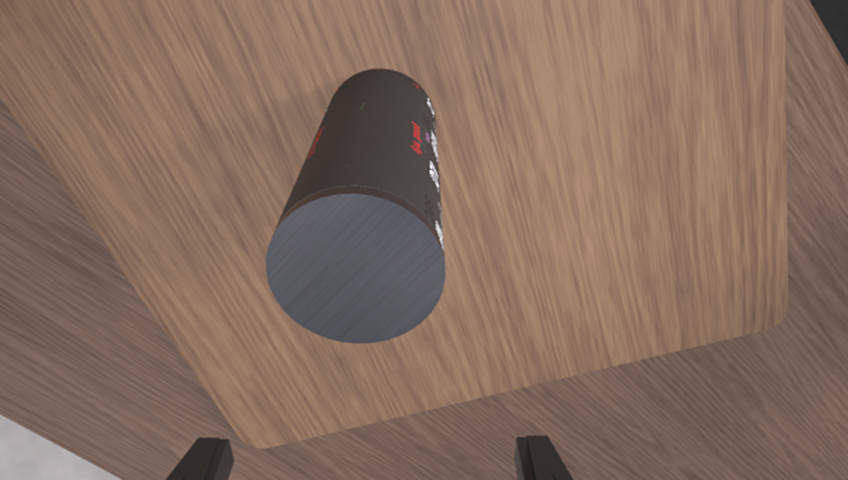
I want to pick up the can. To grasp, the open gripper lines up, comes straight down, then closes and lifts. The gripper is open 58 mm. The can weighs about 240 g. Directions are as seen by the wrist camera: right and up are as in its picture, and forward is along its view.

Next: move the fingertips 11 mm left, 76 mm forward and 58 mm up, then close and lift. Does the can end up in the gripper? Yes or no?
Yes
